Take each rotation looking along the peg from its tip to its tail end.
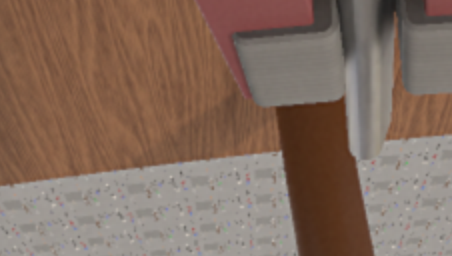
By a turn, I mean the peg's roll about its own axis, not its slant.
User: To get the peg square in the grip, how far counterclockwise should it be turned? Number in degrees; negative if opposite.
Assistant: -21

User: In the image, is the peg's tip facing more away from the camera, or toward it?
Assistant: Away

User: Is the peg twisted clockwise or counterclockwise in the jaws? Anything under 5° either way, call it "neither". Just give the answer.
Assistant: Counterclockwise
